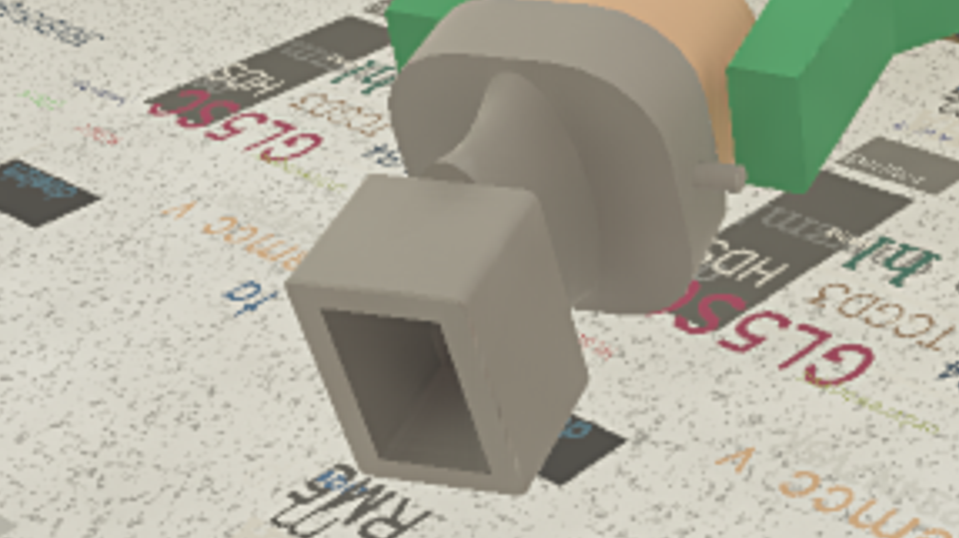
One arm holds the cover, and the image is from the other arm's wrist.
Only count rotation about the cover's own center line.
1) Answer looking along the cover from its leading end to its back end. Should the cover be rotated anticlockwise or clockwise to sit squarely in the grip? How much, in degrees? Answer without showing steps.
clockwise, 4°
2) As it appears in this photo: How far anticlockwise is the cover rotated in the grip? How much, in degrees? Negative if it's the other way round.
4
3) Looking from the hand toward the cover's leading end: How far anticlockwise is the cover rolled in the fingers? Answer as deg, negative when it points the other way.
-4
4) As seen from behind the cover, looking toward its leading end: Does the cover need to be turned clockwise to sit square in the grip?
no
